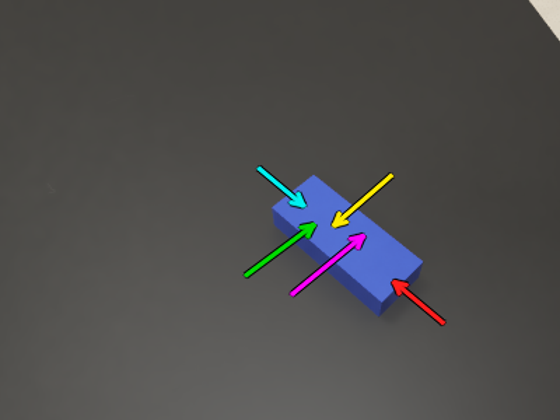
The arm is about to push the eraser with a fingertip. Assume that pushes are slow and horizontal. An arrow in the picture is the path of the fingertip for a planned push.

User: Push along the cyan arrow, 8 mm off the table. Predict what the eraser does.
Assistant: It slides along with almost no turn.
